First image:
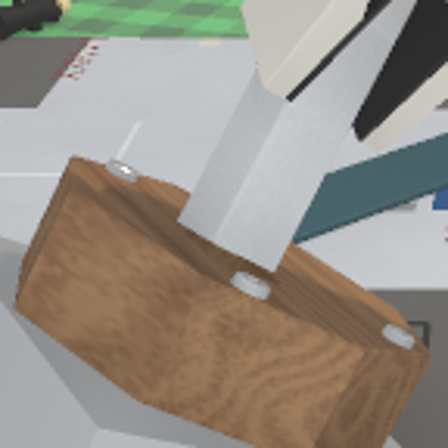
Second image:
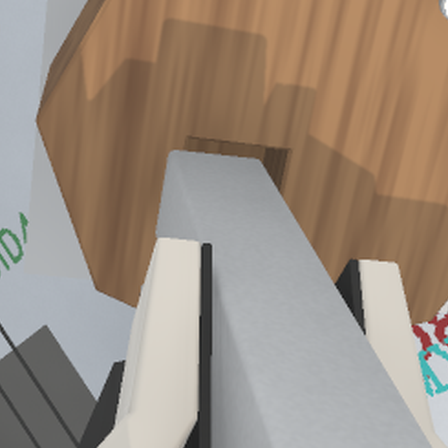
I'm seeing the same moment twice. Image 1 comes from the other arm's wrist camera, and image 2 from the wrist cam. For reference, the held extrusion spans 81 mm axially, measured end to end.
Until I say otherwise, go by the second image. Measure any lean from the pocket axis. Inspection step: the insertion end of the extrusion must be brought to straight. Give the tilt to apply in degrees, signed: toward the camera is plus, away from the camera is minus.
5°

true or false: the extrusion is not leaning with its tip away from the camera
false

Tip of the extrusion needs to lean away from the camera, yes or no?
No

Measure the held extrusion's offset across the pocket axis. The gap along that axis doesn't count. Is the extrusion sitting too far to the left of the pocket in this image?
Yes

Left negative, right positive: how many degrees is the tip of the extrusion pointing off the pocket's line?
-7°

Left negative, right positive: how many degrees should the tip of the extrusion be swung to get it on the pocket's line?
7°

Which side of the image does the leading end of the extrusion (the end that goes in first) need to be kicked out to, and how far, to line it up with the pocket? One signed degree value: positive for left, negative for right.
-7°
